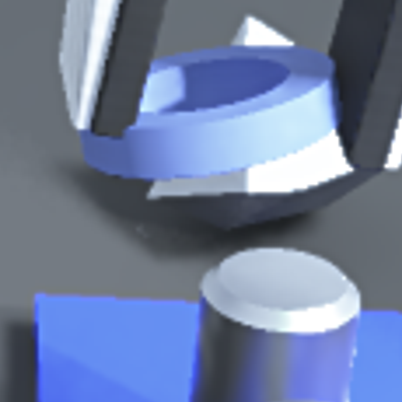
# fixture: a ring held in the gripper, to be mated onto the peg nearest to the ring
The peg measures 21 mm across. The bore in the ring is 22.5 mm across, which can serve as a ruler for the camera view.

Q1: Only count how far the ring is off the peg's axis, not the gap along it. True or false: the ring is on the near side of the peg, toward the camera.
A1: False
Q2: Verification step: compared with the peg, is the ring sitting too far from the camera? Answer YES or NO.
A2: YES
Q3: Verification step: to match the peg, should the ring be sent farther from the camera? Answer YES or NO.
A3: NO
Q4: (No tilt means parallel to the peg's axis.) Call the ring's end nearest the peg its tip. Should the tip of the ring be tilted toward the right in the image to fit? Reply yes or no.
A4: no
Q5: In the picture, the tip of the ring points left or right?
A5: right
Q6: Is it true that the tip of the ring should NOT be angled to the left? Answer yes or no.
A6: no
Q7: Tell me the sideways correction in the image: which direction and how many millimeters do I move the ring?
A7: Right, 11.2 mm
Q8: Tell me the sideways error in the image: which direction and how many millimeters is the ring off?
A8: Left, 11.2 mm
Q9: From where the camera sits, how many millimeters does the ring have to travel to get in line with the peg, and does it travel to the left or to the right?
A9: 11.2 mm, to the right
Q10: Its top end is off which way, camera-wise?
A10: Away from the camera.
